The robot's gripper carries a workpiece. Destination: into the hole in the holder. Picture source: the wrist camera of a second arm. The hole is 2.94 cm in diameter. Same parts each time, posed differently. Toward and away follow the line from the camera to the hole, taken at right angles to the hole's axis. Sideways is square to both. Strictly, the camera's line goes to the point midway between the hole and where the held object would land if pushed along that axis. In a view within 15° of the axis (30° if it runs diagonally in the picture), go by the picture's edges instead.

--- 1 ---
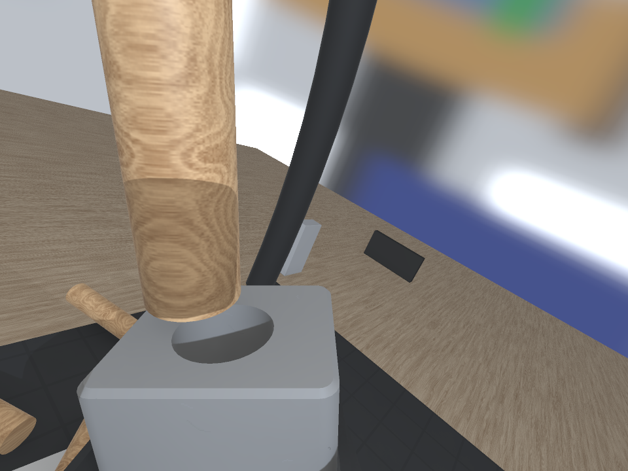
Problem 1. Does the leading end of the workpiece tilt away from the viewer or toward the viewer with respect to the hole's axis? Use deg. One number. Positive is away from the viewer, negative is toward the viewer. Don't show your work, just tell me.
+6
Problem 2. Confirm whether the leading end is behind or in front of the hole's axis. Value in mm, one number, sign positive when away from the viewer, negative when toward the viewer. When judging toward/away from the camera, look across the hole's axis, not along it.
+13.2
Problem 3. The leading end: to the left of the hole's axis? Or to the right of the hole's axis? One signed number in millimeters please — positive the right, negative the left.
-7.5
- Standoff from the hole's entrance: 7.0 mm

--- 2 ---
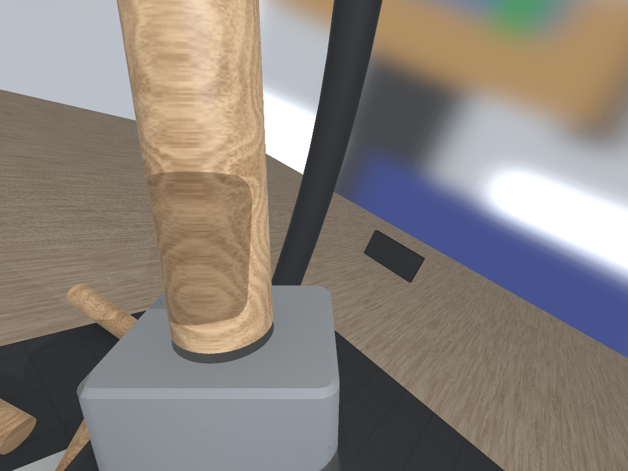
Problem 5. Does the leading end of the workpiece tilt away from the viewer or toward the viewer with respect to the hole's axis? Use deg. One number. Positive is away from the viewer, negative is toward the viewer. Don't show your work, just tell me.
0
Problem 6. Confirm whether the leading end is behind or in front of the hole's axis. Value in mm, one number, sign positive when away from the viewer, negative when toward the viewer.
0.0
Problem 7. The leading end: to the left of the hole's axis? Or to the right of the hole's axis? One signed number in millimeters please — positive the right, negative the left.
0.0
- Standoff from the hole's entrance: 2.9 mm

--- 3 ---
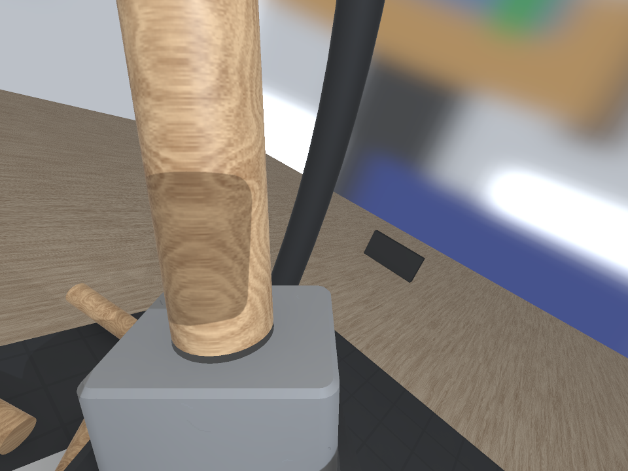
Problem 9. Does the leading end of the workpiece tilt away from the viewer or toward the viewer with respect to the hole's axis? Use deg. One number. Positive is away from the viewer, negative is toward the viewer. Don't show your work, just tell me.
0
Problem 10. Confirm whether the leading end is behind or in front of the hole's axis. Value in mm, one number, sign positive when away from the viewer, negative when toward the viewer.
0.0
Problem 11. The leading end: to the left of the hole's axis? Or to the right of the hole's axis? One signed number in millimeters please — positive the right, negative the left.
0.0
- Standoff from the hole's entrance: 2.2 mm

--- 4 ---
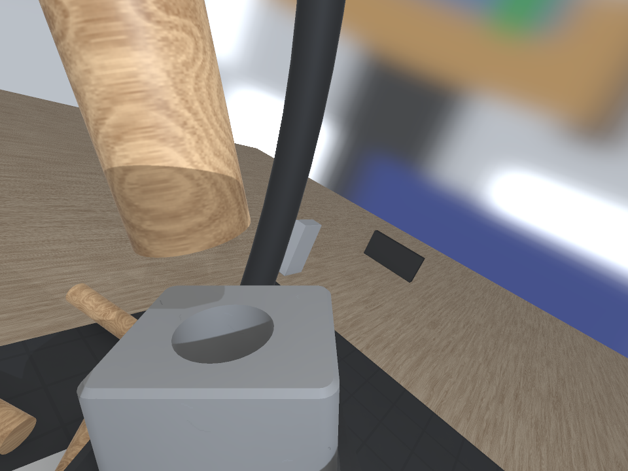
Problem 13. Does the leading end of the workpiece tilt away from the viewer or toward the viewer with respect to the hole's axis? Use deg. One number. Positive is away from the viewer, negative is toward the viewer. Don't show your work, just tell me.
+2
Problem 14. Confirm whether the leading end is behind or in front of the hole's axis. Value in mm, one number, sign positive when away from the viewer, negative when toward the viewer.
-2.1
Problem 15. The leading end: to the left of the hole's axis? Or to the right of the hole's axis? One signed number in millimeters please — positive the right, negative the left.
-5.1
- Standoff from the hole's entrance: 32.1 mm

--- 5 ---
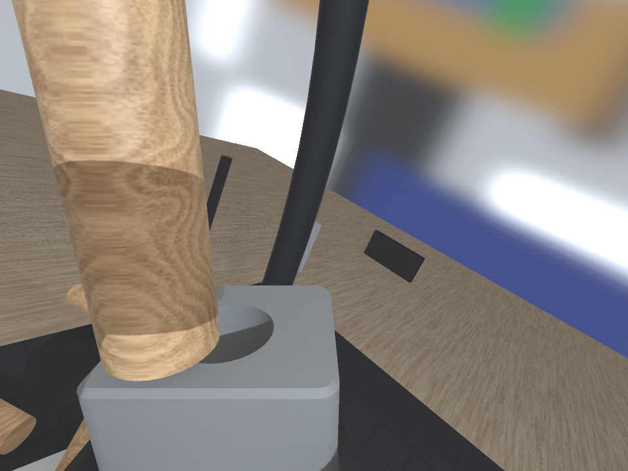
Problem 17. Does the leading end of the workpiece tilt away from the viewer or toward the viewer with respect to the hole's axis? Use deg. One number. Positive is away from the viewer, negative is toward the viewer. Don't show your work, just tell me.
0
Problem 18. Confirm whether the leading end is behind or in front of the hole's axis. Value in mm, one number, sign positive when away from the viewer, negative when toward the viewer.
-2.8
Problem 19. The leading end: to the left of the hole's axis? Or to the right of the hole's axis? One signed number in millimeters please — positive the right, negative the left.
-16.1
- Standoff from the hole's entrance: 2.4 mm
